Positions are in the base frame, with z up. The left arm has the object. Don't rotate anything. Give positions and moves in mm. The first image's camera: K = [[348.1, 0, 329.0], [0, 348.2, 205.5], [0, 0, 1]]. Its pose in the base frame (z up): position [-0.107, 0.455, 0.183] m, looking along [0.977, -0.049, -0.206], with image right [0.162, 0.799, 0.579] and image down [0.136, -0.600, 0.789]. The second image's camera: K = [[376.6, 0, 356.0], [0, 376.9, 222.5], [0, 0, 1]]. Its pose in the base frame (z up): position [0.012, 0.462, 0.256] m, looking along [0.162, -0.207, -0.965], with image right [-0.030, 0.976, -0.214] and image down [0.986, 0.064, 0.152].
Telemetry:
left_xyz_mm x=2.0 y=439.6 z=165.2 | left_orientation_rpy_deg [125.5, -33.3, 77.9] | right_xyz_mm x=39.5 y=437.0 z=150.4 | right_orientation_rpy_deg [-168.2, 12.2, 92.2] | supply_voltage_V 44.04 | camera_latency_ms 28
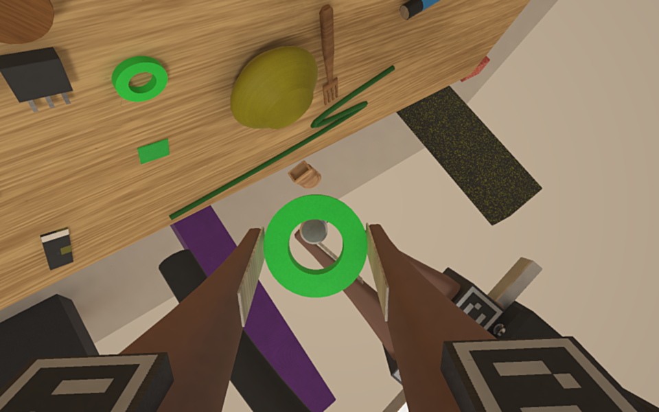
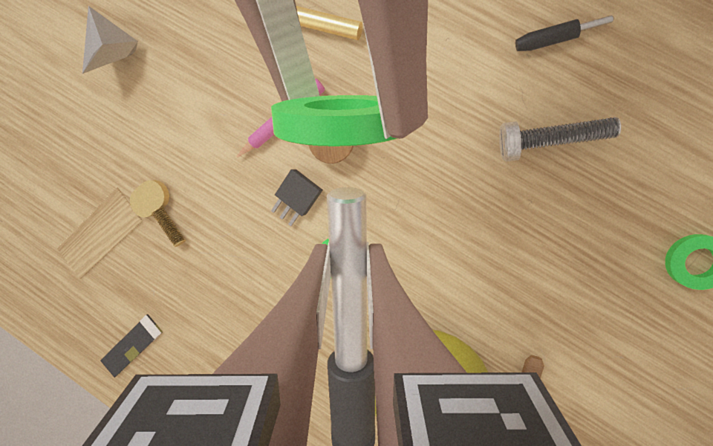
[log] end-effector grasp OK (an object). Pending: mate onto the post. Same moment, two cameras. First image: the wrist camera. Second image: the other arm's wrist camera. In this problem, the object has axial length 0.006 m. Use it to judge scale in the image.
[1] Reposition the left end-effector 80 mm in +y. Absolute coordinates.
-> x=2.0 y=519.6 z=165.2
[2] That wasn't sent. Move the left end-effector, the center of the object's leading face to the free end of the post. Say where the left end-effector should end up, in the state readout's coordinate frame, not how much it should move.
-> x=17.6 y=439.4 z=158.5
